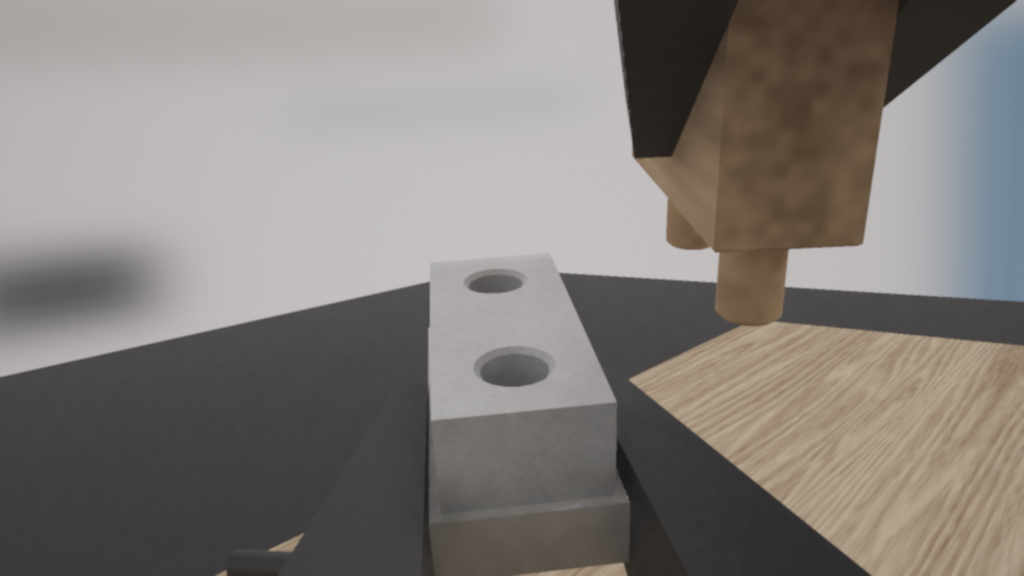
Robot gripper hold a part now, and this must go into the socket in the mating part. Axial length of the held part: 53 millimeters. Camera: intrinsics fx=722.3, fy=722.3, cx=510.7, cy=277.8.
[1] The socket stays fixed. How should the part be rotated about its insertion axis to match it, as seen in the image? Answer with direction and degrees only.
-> counterclockwise 5 degrees
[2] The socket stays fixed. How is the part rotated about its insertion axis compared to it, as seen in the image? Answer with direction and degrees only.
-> clockwise 5 degrees
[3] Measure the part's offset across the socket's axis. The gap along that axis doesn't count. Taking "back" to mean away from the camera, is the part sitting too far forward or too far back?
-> too far back
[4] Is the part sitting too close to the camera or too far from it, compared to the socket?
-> Too far
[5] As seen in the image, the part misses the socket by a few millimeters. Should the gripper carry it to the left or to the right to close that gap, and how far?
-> To the left, 32 mm
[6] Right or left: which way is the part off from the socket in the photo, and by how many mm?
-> Right, 32 mm
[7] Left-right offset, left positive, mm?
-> -32 mm
